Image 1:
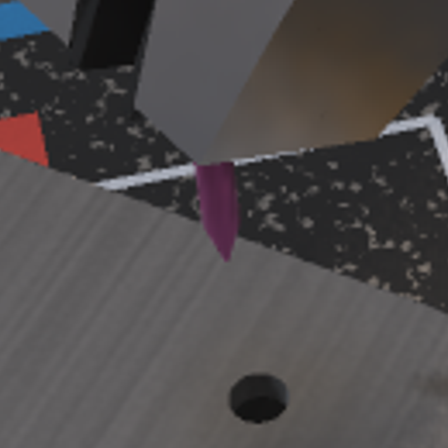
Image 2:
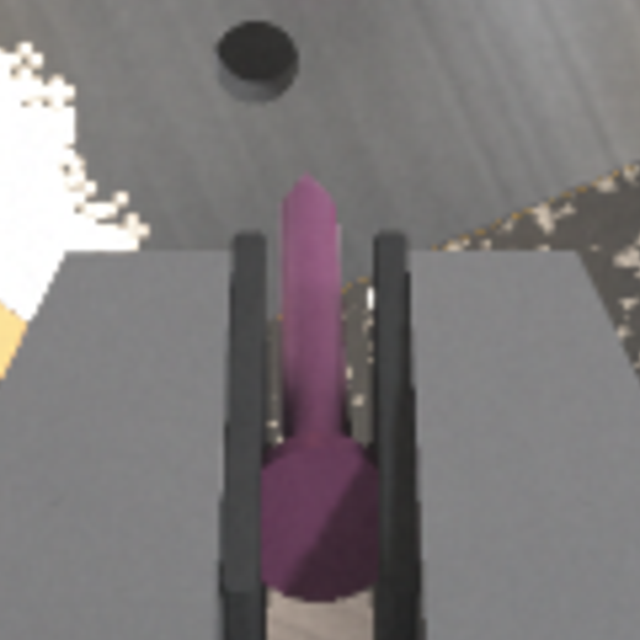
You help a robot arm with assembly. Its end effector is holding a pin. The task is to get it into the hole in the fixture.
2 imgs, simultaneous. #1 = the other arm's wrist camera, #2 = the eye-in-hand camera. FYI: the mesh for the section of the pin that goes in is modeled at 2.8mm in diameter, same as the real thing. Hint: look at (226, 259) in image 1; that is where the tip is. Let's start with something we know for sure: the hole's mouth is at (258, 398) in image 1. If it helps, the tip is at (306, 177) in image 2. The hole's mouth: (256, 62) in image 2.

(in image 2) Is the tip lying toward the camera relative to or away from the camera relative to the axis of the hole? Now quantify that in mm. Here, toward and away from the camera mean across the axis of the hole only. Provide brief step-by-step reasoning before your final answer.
Image 2: tip at (306, 177), hole at (256, 62)
Image 1: tip at (226, 259), hole at (258, 398)
Let g be the gap along the axis, d the offset away from image 2's camera, and s the offset to the right in image 2
s ≈ 2.9 mm
In image 2 it looks 5.3 mm out along the axis: 0.36 g + 0.93 d - 0.03 s = 5.3
In image 1 it looks 10.4 mm out along the axis: 0.58 g + 0.41 d + 0.7 s = 10.4
Solving: g = 14.2 mm, d = 0.3 mm
So: away, 0.3 mm
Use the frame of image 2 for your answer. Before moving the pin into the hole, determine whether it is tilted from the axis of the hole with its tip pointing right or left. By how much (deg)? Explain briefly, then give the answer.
Tip at (306, 177)
20 mm back along its center line: (314, 388)
If it were straight, that would be at (303, 383)
The difference has a component of 11.7 px right
At about 24.63 px/mm, that's 11.7 / 24.63 = 0.5 mm
Its back end leans asin(0.5 / 20) = 1° that way, so its tip points left
So: left, 1°
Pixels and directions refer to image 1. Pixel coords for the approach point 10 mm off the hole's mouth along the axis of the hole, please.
(249, 321)
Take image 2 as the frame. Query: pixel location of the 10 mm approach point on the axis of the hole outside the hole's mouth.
(250, 133)
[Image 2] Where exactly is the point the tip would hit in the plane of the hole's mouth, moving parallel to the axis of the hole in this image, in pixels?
(307, 71)
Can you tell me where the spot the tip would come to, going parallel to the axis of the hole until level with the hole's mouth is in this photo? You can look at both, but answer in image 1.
(241, 372)
